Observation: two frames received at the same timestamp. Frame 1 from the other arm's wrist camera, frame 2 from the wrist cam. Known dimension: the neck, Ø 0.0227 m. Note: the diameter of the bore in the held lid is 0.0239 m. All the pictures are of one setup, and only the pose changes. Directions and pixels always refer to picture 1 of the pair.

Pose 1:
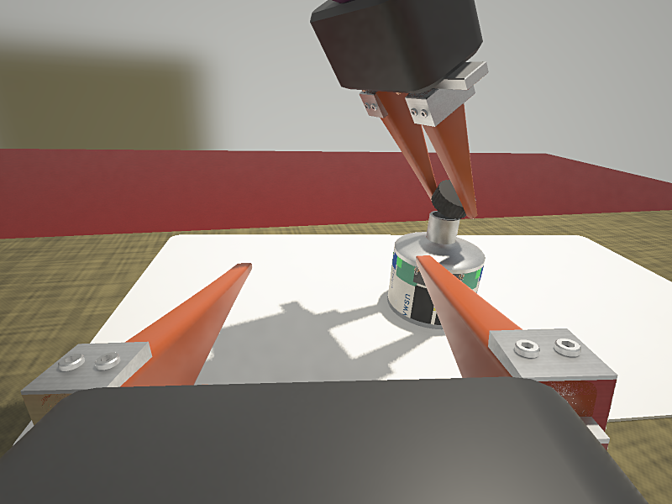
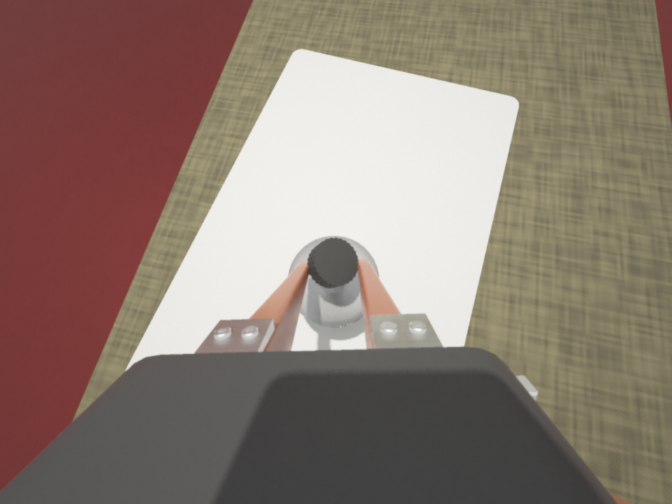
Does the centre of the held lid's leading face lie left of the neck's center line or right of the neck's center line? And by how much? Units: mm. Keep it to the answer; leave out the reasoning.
1.7 mm right
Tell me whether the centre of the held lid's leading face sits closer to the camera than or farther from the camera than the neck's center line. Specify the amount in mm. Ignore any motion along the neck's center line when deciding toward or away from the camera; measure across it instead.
2.0 mm farther

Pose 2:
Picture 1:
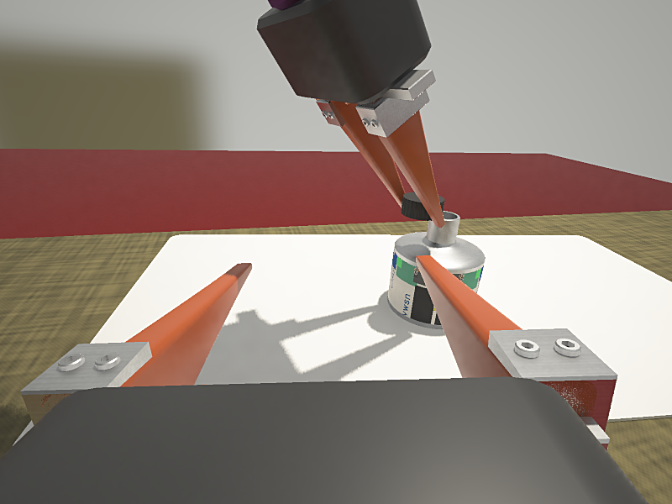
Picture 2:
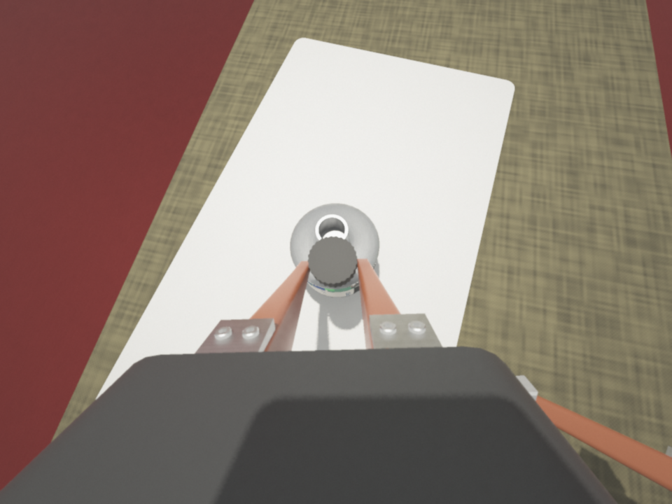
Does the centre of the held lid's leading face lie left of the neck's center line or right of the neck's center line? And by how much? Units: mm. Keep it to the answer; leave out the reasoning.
17.0 mm left
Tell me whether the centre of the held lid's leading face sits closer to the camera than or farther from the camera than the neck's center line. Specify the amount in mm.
19.0 mm closer

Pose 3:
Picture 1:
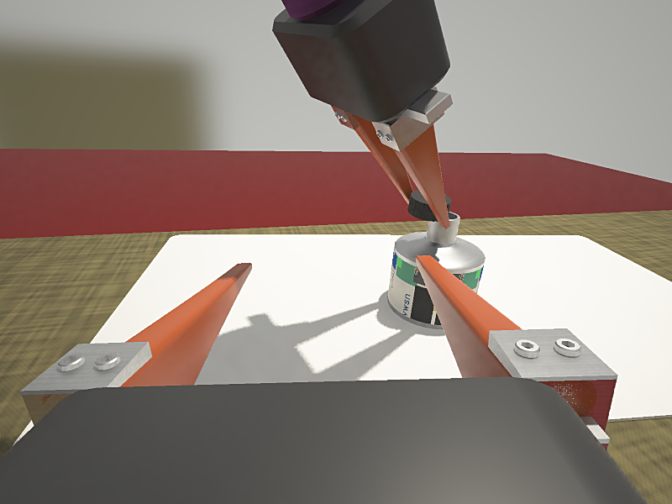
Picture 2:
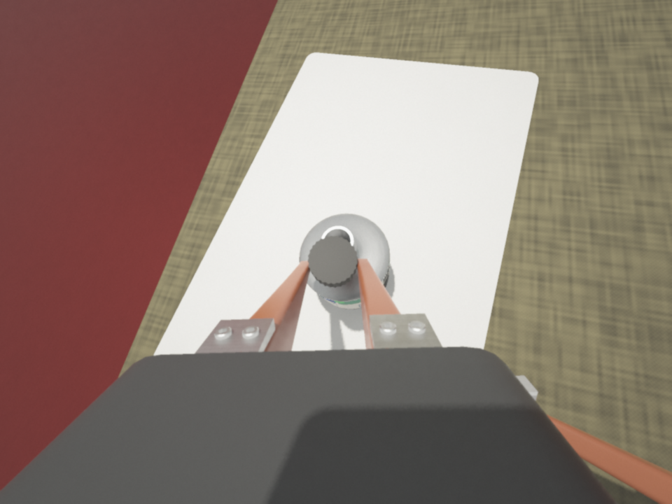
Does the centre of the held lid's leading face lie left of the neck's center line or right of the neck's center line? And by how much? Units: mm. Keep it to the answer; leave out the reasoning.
12.9 mm left
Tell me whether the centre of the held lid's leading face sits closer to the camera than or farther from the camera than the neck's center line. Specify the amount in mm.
10.7 mm closer

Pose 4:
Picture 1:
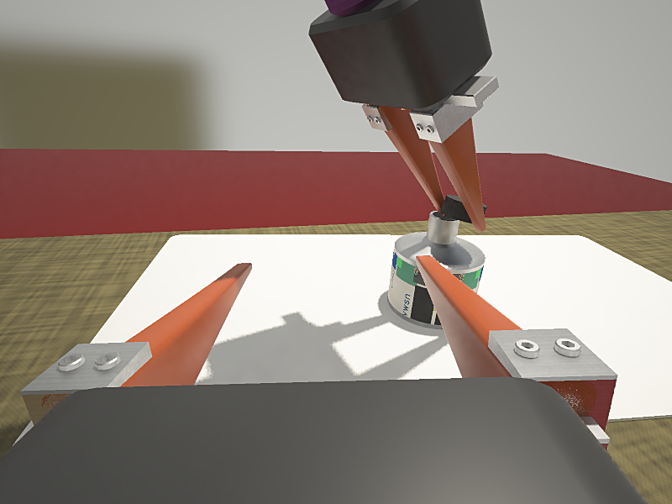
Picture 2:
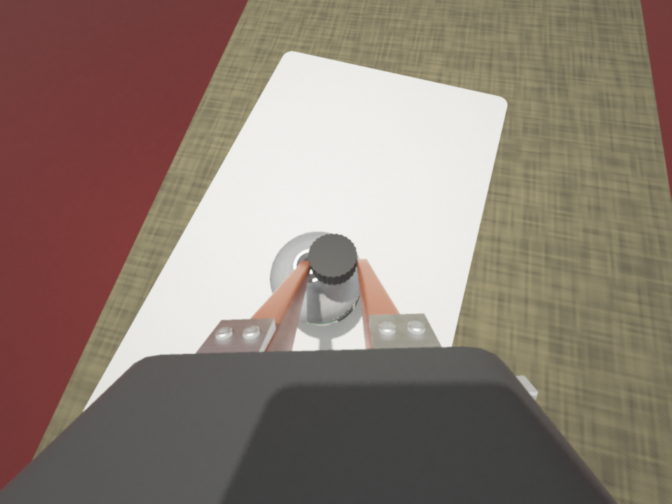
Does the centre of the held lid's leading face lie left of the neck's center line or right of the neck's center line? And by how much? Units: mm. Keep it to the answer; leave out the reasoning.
11.3 mm right
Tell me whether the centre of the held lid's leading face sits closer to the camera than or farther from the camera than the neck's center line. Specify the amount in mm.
10.3 mm closer

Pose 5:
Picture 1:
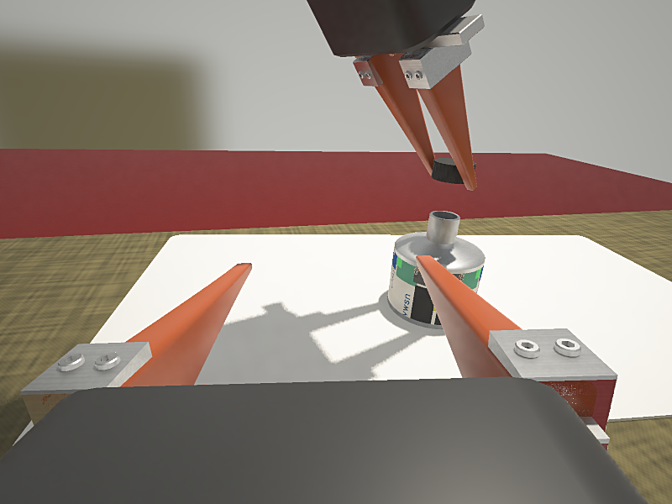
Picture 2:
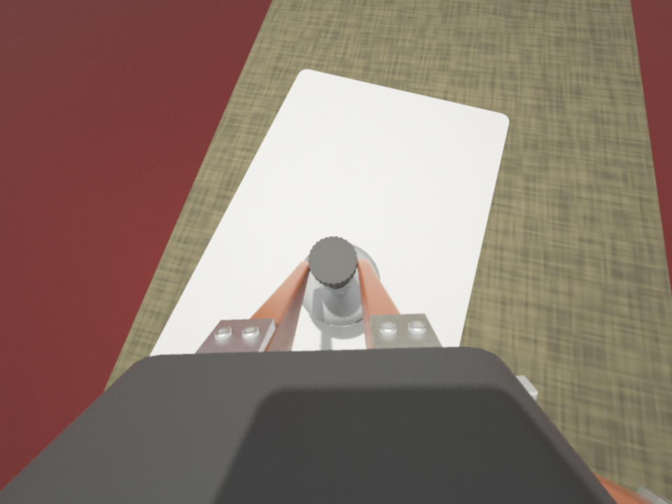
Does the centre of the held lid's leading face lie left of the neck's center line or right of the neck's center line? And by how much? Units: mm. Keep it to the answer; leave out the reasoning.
0.0 mm
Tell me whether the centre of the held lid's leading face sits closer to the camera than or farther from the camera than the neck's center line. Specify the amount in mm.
0.0 mm
